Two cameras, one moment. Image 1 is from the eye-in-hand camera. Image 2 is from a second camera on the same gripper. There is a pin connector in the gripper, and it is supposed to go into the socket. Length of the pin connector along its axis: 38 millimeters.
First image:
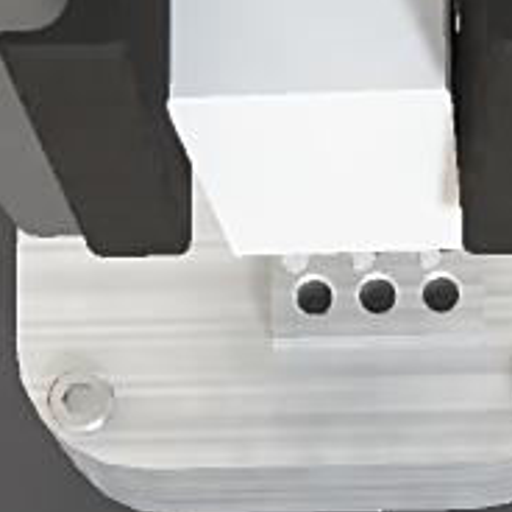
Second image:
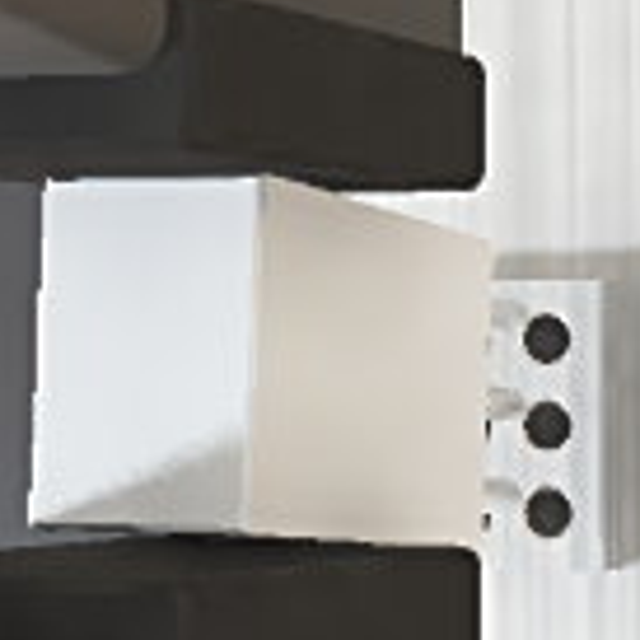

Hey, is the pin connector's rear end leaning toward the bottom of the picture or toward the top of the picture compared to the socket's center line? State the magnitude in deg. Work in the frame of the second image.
Up, 4 deg
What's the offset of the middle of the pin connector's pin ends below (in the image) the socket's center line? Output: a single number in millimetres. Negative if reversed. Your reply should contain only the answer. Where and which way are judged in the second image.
-1.2
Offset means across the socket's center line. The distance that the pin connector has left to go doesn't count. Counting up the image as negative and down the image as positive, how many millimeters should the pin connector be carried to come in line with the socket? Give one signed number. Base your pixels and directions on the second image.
+1.2 mm
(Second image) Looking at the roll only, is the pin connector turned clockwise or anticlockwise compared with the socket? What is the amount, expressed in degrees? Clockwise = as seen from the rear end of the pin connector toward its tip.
Clockwise, 1 deg
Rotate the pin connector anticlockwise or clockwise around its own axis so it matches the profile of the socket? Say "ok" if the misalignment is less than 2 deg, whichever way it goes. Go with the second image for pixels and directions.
ok
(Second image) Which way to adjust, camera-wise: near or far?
Far.
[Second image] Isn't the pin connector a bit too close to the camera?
Yes
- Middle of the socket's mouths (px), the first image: (376, 264)
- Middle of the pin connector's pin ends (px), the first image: (360, 226)
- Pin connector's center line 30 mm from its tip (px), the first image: (321, 64)
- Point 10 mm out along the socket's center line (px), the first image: (376, 222)
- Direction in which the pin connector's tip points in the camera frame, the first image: [0.08, 0.18, 0.98]
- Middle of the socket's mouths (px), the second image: (505, 425)
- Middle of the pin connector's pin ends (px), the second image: (467, 405)
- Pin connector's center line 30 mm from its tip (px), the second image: (225, 365)
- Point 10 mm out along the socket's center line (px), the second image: (438, 428)
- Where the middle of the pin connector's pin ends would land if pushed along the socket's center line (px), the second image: (515, 404)
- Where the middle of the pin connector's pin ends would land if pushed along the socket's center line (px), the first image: (361, 256)
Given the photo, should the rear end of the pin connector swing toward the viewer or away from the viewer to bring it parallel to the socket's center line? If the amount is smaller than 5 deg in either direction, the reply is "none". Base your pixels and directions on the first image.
none
